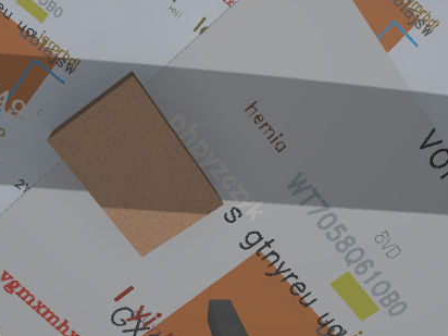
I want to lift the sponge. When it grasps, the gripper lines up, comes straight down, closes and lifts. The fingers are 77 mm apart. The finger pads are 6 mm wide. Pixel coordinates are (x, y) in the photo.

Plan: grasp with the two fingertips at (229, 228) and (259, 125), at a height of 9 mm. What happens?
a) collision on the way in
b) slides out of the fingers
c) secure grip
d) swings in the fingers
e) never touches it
e
